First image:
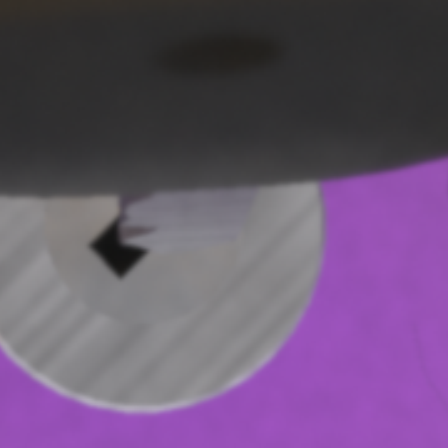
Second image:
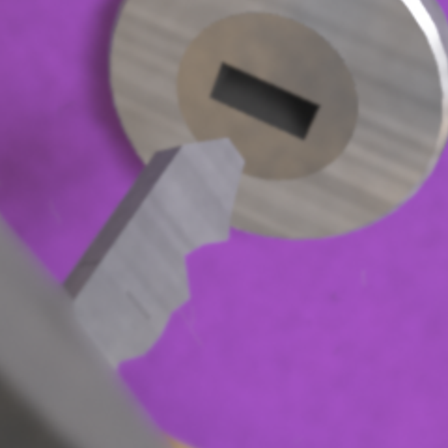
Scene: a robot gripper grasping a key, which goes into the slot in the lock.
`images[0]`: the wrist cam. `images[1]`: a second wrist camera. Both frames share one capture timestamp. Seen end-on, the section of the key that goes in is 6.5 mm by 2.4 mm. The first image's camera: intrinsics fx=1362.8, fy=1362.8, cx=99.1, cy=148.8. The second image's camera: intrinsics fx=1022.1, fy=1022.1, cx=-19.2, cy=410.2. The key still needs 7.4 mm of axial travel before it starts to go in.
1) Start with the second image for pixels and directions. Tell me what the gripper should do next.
Tilt the key's back end 13° toward the camera, pivoting on its tip. Turn it 41° counterclockwise, as seen from its back end. Move the key 0.8 mm away from the camera. Then push it straight in.
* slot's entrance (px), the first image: (144, 223)
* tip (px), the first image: (175, 231)
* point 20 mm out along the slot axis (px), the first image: (204, 223)
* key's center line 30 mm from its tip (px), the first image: (200, 78)
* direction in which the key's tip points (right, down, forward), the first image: [0.02, 0.24, 0.97]
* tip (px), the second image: (222, 152)
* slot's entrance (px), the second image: (263, 101)
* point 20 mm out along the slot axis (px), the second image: (133, 290)
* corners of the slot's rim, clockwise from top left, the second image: (222, 60), (321, 104), (304, 140), (209, 97)
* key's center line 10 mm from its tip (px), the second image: (141, 271)
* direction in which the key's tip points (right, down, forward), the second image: [0.55, -0.78, 0.30]
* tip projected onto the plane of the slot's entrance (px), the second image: (265, 90)
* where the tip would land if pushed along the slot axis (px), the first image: (155, 230)
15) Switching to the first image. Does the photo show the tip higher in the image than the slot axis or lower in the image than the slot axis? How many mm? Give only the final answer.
lower, 0.5 mm
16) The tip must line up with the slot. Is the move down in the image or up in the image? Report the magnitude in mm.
up, 0.5 mm
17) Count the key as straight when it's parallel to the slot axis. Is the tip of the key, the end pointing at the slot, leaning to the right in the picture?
Yes
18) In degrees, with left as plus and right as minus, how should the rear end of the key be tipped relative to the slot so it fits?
-8°
